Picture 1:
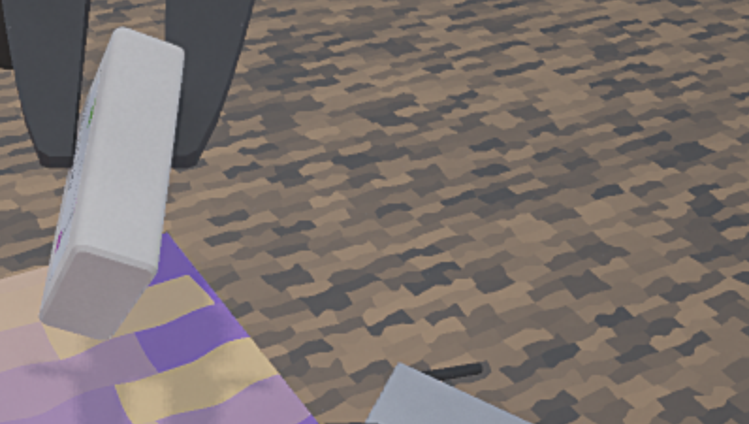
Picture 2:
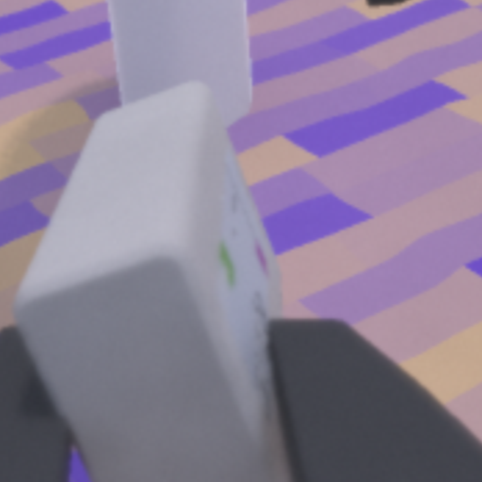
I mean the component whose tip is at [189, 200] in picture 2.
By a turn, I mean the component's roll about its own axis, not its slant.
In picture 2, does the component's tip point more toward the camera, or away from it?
Away
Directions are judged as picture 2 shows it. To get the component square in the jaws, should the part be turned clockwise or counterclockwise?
Clockwise
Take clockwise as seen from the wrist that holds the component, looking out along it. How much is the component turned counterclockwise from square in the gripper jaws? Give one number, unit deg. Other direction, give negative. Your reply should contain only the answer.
20.7
